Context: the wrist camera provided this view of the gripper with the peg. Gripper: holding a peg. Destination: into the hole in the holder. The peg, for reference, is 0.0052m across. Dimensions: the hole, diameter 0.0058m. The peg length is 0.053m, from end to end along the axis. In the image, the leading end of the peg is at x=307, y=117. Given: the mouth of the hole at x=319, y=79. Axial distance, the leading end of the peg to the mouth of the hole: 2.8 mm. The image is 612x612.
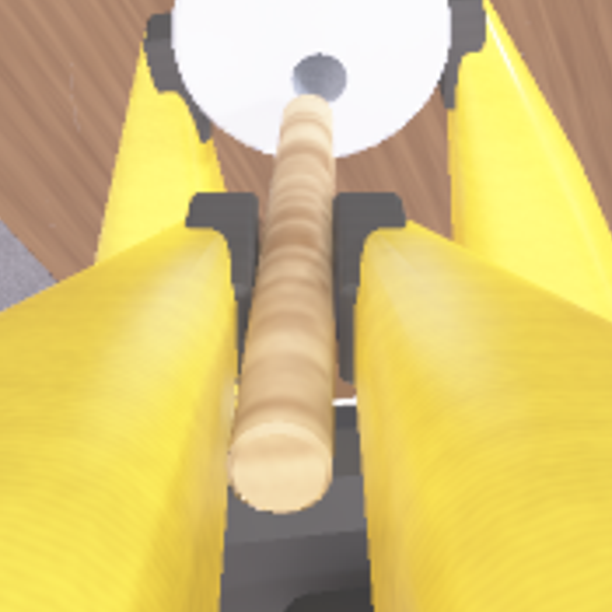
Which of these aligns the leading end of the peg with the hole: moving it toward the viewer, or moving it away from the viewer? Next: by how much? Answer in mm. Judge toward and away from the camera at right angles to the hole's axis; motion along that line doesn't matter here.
3.0 mm toward

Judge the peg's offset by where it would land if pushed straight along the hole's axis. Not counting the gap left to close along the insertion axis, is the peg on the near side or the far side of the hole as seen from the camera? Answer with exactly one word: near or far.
far

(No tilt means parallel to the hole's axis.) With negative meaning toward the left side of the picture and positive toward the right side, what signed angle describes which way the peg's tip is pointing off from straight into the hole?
+2°

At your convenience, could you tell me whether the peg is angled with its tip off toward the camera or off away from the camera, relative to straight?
Away

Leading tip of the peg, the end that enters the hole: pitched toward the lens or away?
Away

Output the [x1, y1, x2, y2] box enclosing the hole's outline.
[290, 53, 347, 105]

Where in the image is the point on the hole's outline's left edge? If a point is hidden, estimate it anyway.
x=291, y=81

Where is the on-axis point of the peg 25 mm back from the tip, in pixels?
x=299, y=223

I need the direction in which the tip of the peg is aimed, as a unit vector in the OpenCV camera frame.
[0.03, -0.27, 0.96]

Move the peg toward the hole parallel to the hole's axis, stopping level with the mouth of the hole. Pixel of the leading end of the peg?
x=307, y=106
